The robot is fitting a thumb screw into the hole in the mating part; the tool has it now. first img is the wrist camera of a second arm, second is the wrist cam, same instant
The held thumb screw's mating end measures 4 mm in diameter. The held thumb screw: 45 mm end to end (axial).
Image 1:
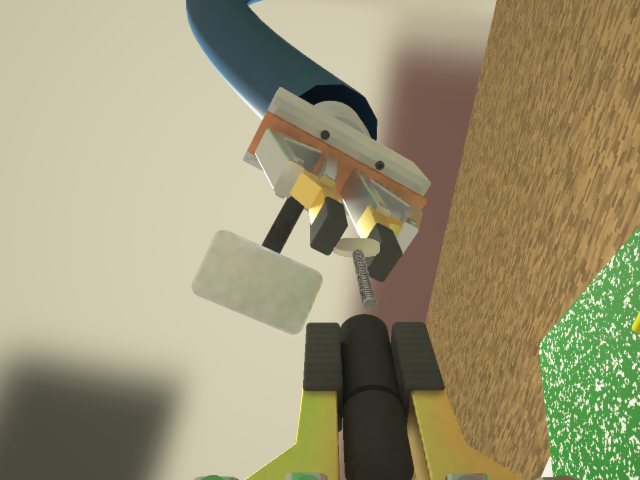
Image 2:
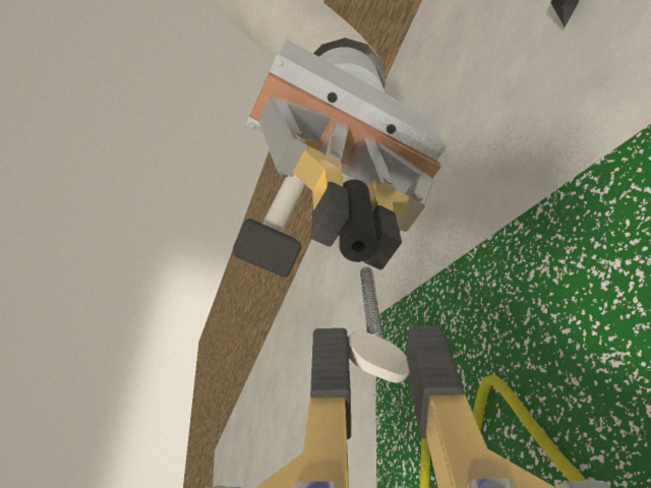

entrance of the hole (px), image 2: (358,246)
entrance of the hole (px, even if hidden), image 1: (363,333)
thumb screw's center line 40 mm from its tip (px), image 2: (378,359)
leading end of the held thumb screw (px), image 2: (366,271)
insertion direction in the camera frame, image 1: [-0.01, 0.46, -0.89]
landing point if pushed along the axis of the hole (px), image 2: (364,251)
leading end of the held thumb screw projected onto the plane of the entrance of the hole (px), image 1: (373,330)
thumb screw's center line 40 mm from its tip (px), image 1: (355,246)
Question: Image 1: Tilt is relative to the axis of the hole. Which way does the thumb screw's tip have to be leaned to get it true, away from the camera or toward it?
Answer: Away
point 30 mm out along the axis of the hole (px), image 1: (356,271)
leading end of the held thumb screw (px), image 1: (369,304)
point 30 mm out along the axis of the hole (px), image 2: (363,305)
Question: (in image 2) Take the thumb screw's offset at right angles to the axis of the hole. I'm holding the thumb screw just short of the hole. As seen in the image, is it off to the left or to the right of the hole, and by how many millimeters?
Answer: To the right, 2 mm
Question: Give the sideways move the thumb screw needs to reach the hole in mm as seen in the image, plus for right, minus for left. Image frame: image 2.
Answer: -2 mm
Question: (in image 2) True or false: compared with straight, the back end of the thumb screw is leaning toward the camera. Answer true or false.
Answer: true
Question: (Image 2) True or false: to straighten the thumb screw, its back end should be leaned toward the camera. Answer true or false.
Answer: false
